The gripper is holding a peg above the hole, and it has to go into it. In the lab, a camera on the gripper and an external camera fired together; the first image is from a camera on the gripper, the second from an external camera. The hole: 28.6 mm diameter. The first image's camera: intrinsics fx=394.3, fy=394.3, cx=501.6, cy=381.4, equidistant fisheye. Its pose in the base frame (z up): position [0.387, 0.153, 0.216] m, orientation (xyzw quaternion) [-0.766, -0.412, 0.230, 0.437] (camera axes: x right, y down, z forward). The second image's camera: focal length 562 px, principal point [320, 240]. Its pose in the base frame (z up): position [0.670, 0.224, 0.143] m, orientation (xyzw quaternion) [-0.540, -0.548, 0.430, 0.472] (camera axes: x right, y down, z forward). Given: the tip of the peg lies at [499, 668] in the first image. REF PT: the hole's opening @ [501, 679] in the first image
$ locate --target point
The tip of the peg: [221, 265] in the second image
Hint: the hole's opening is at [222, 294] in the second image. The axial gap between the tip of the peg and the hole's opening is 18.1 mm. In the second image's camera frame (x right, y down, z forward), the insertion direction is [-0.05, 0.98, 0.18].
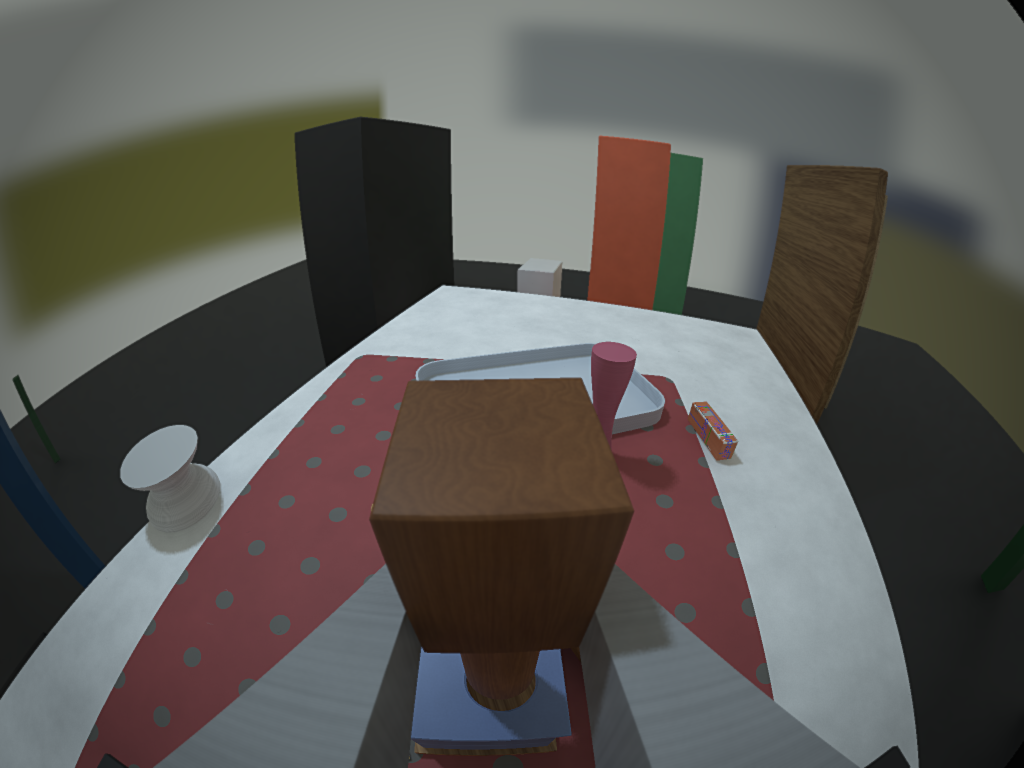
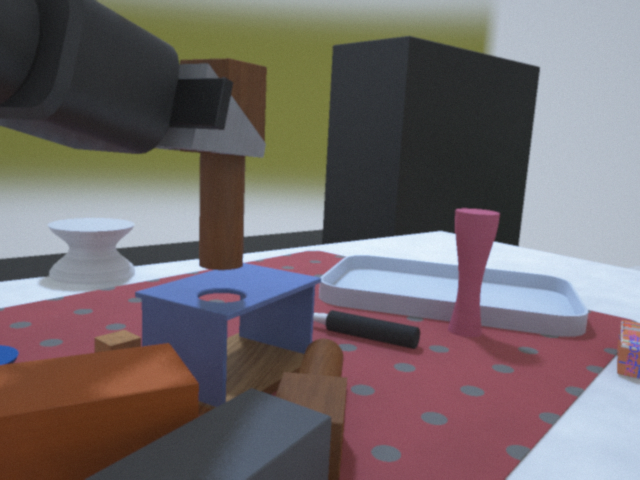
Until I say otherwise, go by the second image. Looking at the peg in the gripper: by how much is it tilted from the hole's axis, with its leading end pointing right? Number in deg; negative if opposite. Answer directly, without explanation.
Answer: 0
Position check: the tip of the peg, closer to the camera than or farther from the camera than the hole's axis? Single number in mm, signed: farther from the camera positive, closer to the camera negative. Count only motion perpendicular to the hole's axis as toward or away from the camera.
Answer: -0.2
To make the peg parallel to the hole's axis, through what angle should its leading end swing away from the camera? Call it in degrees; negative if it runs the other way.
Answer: 0
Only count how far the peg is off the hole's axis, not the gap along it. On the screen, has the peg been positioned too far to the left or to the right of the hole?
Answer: It has been positioned too far to the left.
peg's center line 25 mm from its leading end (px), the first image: [499, 646]
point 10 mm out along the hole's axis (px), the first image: [501, 672]
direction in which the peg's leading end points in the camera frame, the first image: [0.00, 0.86, 0.51]
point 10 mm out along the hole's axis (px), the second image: [222, 278]
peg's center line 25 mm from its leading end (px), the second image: [221, 222]
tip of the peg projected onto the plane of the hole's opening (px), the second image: [220, 294]
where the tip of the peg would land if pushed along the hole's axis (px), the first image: [499, 680]
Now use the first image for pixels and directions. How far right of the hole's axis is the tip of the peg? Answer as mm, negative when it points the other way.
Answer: -0.6
